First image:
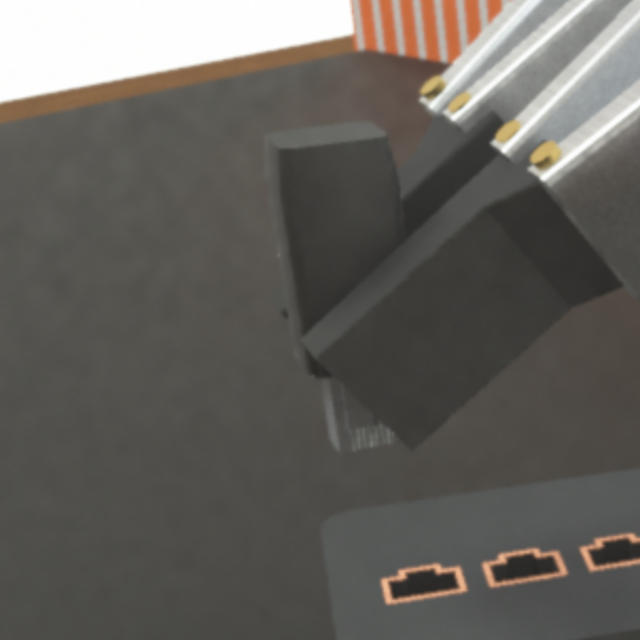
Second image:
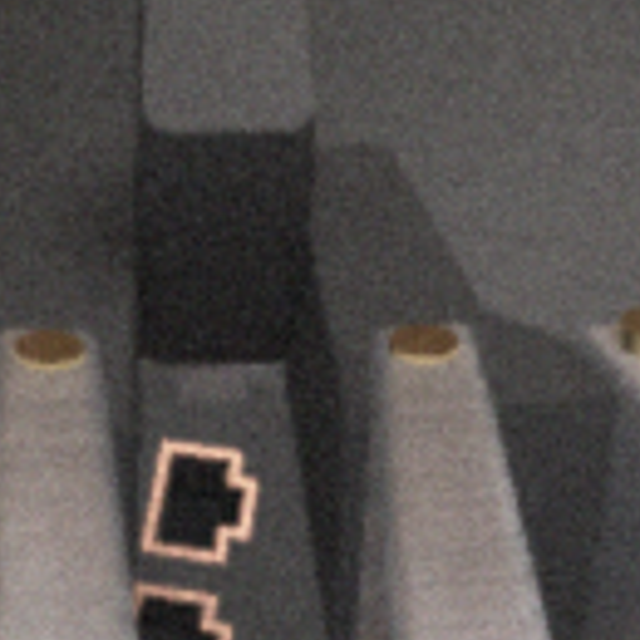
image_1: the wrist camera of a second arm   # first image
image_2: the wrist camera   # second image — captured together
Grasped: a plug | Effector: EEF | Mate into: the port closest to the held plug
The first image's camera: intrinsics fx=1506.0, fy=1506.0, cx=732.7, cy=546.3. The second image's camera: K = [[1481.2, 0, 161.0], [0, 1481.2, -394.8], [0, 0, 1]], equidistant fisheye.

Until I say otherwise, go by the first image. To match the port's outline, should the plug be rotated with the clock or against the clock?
with
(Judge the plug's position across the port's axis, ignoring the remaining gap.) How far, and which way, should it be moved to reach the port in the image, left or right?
5.8 mm right
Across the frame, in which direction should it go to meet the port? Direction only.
right
